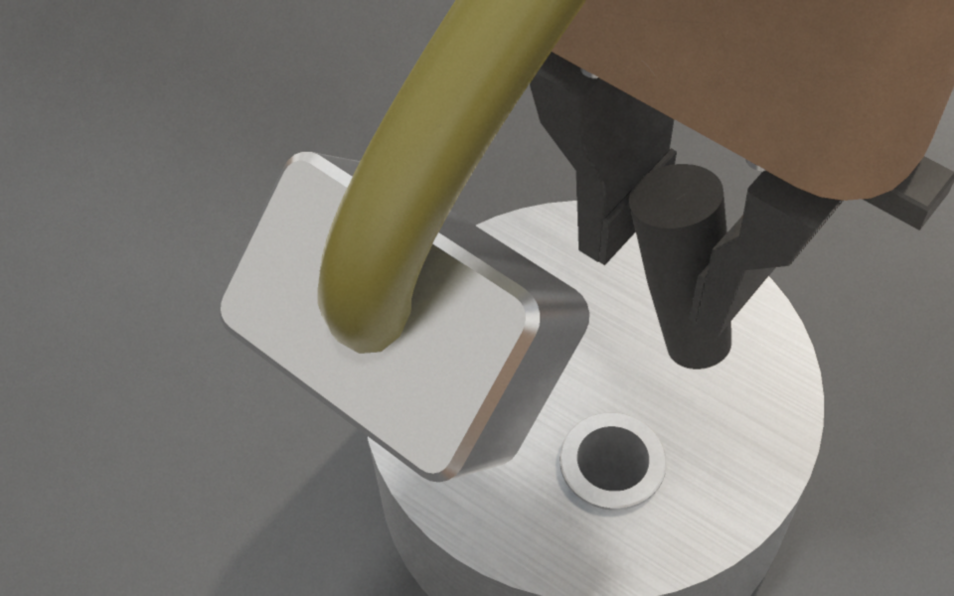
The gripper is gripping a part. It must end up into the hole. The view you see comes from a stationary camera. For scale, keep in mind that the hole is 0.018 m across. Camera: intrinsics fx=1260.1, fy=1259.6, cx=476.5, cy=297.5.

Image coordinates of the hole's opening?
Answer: (613, 458)
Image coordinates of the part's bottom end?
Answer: (699, 344)
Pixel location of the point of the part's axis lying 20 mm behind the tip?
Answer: (689, 283)
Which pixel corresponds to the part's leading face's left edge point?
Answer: (667, 343)
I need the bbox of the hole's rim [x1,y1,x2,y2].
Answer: [576, 426, 649, 491]
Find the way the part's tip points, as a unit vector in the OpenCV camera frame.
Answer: [0.22, 0.67, 0.70]
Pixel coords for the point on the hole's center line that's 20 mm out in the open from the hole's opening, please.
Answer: (618, 419)
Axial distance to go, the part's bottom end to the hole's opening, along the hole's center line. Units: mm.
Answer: 41 mm
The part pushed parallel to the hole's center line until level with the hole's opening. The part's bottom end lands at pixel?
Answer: (679, 431)
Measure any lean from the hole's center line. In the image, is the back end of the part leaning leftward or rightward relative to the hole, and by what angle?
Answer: Leftward, 13°
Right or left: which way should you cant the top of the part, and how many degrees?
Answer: Right, 13 degrees
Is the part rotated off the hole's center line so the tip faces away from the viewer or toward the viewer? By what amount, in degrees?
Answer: 7° toward
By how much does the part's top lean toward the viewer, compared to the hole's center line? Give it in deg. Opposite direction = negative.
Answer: -7
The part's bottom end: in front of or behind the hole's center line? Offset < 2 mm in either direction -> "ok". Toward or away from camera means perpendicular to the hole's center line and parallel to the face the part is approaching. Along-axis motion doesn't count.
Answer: Behind
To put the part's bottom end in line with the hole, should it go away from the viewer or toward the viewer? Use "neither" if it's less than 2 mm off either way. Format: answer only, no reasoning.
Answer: Toward
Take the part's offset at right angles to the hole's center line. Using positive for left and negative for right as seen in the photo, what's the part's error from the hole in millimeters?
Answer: -15 mm
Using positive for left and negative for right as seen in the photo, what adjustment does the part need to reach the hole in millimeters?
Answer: +15 mm
